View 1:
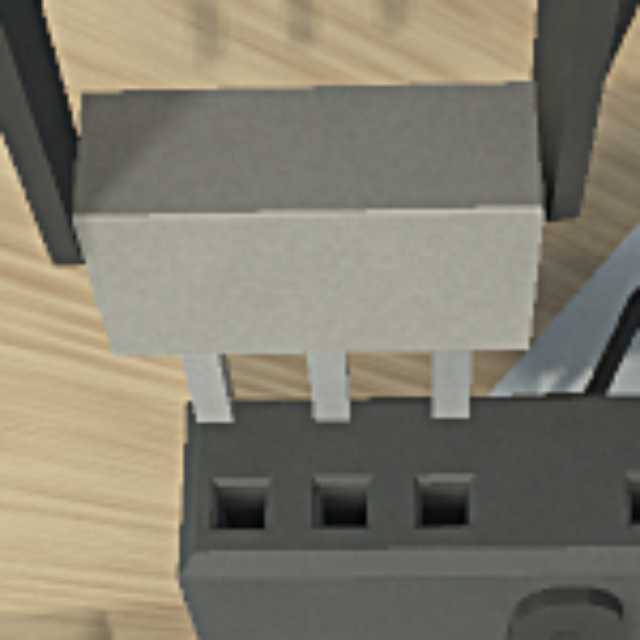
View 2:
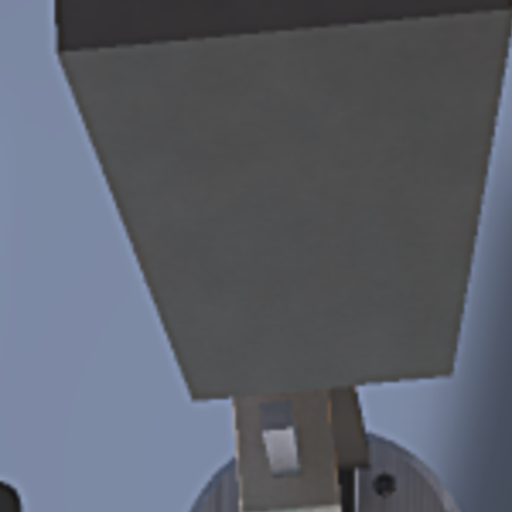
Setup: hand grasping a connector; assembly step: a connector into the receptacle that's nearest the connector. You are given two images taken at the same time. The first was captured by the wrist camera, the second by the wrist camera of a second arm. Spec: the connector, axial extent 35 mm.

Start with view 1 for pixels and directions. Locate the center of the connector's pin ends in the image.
[332, 404]

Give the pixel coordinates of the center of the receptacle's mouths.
[342, 502]

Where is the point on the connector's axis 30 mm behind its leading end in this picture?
[311, 192]

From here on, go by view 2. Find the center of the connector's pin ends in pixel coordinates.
[268, 322]

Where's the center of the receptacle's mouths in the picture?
[269, 224]

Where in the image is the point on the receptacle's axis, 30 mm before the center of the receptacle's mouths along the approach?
[289, 348]

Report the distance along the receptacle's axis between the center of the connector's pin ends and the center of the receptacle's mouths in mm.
23 mm

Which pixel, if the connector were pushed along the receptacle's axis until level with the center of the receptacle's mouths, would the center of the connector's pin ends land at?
[249, 224]

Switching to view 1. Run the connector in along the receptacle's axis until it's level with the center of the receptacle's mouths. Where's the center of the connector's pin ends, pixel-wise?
[343, 517]

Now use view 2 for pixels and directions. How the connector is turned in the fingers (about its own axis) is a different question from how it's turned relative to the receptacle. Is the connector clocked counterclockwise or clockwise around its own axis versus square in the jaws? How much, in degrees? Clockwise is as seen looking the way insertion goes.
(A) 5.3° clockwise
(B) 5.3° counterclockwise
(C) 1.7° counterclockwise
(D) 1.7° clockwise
A

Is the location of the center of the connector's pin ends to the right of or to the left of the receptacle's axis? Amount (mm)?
Left, 2 mm

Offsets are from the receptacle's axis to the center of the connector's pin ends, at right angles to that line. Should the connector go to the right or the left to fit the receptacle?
It should go to the right.

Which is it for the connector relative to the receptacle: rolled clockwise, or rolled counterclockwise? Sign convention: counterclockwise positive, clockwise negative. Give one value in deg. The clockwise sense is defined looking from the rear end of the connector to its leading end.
0.0

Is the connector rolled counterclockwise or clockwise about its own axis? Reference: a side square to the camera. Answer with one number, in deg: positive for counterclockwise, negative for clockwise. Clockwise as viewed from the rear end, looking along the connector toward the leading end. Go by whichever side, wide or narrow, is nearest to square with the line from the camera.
5.2

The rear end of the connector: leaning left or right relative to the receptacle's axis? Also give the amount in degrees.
0.0°
